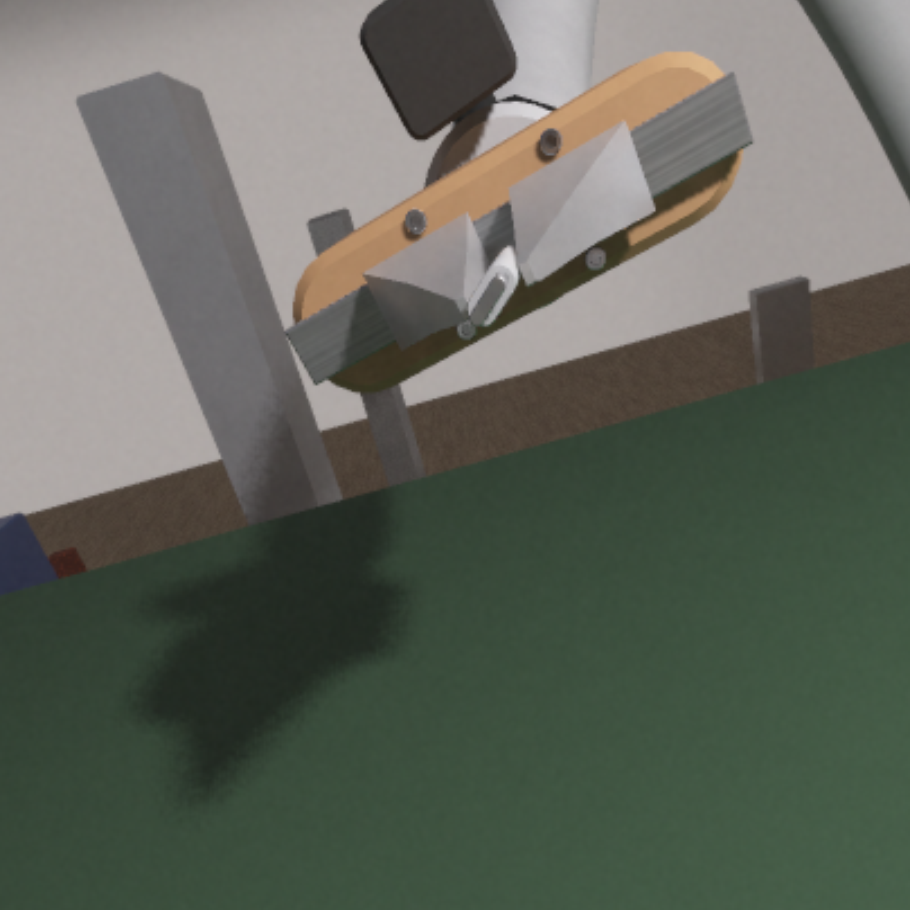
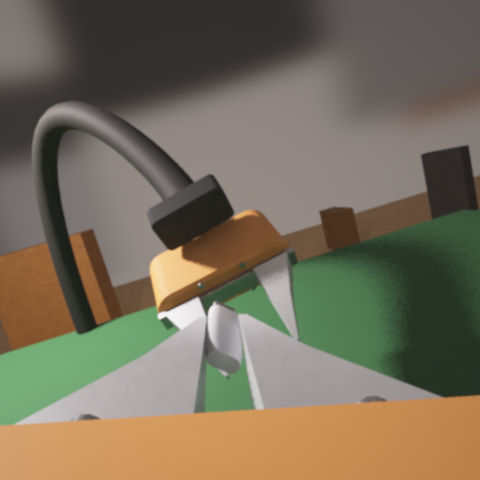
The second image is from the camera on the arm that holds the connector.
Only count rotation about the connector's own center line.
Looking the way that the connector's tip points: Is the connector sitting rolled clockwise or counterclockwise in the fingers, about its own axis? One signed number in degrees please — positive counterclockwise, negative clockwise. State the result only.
-28

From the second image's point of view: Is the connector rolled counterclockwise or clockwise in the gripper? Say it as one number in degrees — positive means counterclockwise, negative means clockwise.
-28

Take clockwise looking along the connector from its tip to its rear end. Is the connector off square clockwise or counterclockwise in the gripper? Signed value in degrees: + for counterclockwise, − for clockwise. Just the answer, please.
28
